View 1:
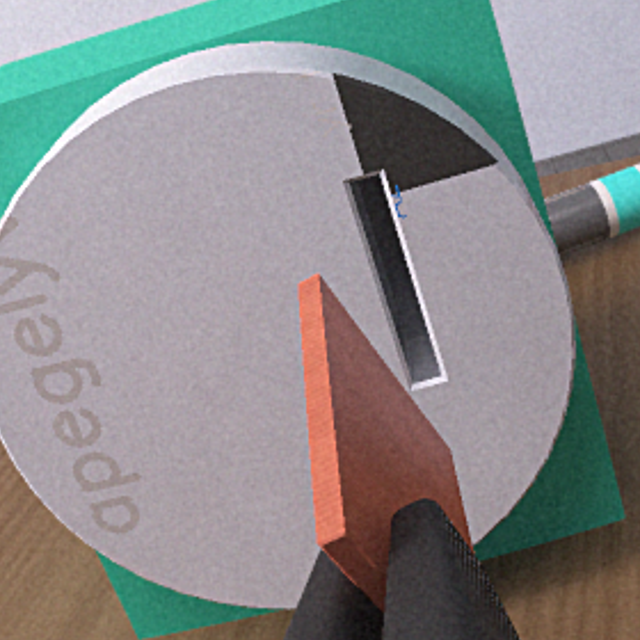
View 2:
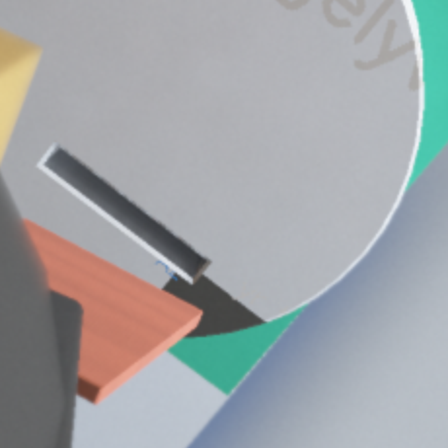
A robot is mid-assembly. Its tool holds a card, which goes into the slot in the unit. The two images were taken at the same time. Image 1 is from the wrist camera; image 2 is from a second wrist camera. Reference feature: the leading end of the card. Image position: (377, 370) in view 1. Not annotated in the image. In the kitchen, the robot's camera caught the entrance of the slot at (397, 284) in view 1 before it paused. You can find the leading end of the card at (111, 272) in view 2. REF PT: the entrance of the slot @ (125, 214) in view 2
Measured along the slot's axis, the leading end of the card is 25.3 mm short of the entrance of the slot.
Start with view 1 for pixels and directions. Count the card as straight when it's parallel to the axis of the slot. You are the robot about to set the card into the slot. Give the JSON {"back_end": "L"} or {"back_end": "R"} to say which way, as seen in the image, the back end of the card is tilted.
{"back_end": "R"}
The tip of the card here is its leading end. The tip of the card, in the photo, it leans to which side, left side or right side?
left
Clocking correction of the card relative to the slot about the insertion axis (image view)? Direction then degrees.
CW 14.4 deg
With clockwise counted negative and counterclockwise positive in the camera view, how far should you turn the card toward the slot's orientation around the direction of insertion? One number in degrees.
-14.4°
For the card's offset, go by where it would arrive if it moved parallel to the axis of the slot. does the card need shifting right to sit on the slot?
yes
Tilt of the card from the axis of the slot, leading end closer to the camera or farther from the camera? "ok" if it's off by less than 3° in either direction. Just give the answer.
Closer
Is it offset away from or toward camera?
Toward
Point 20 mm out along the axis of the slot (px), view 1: (406, 362)
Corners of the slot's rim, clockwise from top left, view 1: (348, 184), (379, 175), (442, 378), (413, 386)
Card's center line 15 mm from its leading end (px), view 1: (395, 479)
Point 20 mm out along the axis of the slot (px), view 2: (93, 259)
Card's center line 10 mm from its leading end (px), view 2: (78, 289)
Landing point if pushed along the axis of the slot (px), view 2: (150, 213)
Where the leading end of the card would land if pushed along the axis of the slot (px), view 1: (370, 270)
